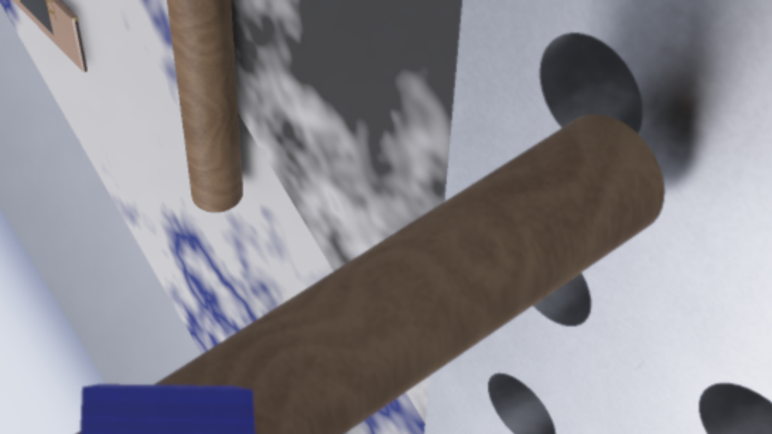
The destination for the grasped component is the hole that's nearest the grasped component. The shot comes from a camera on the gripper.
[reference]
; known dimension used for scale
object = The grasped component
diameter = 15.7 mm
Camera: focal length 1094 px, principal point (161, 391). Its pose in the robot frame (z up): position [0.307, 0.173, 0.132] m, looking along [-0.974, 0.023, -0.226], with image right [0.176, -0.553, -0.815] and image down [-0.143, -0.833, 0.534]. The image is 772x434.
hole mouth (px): (589, 94)
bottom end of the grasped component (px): (609, 174)
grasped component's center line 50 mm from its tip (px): (283, 387)
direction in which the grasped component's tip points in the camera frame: [0.82, -0.52, 0.26]
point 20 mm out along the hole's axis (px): (466, 174)
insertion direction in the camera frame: [0.81, -0.53, 0.23]
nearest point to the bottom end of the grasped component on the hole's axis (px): (562, 111)
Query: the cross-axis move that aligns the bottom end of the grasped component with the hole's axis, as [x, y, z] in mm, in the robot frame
[-0.7, 9.5, 0.0]
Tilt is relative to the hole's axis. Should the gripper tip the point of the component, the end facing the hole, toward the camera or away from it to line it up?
Toward the camera
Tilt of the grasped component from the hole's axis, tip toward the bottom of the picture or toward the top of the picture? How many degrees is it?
down, 1°
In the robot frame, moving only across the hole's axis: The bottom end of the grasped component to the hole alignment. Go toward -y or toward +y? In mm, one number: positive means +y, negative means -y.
+9.5
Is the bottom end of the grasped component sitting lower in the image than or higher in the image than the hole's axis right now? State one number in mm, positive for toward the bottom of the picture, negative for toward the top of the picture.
+9.5
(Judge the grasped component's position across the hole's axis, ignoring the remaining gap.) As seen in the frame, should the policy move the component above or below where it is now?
Above
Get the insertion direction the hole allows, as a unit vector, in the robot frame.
[0.00, 0.00, -1.00]
